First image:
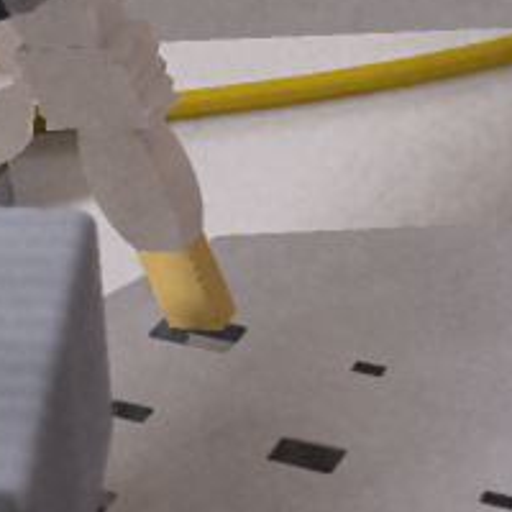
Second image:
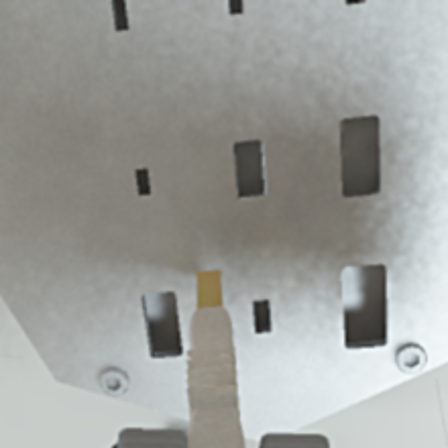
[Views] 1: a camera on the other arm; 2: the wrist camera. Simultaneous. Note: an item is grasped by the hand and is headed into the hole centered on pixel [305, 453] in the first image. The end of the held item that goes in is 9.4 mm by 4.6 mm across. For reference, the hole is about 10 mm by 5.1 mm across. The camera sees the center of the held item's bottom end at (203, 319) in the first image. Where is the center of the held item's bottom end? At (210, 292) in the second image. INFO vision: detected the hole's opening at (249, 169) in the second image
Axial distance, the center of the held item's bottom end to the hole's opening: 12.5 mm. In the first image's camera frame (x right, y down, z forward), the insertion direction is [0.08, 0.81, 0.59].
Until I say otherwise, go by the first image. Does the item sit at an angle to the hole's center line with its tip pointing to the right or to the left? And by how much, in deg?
Right, 12°

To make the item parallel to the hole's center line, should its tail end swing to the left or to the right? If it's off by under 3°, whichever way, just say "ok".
Right

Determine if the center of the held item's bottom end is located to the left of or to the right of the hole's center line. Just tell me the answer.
Left

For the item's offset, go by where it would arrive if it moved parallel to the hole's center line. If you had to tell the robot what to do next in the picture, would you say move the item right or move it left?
I'd say move it right.

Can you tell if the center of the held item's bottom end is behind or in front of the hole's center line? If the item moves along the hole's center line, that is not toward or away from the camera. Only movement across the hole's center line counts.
Behind

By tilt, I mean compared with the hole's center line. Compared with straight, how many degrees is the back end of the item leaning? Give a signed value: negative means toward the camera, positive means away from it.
+3°

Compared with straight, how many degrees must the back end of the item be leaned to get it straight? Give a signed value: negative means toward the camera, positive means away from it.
-3°
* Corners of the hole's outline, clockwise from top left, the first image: (282, 435), (346, 450), (329, 473), (265, 457)
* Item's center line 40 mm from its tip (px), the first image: (96, 75)
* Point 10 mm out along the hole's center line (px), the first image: (297, 396)
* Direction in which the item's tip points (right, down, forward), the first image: [0.30, 0.78, 0.55]
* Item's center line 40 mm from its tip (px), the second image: (215, 417)
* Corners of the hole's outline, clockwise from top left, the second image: (233, 143), (261, 140), (265, 195), (238, 198)
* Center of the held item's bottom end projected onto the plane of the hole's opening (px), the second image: (214, 273)
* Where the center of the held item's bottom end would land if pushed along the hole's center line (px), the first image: (215, 390)
